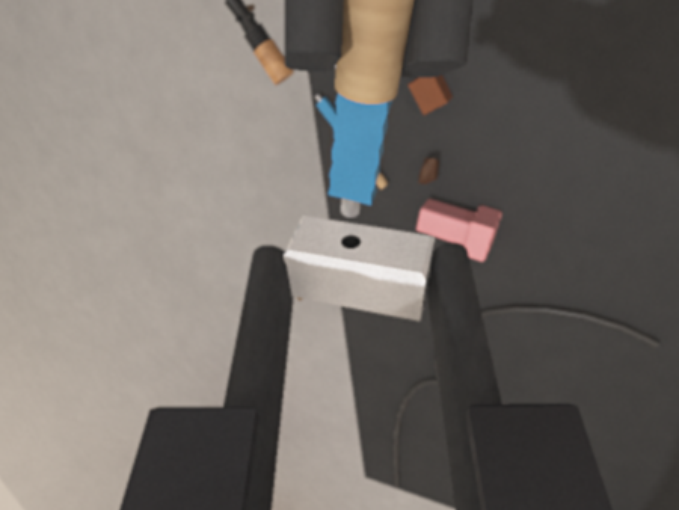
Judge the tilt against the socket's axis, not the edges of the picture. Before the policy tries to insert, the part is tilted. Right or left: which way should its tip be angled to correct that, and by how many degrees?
Right, 7 degrees
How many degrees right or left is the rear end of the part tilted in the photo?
7° right.
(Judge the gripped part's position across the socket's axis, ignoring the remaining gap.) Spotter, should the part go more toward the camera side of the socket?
No
